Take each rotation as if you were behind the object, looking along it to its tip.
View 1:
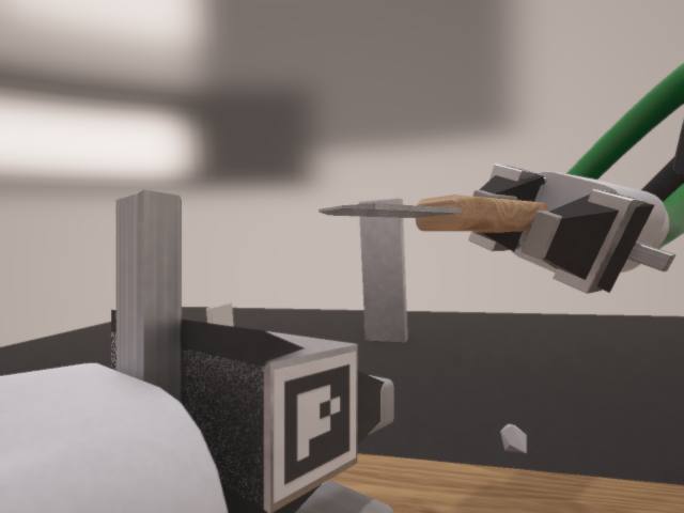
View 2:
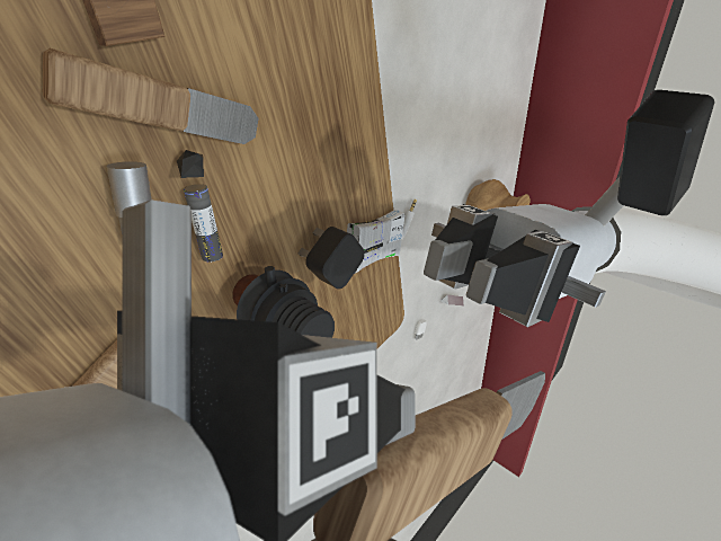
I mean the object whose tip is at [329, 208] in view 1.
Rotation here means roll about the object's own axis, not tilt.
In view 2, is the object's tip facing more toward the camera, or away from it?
Away
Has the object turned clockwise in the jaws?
Yes
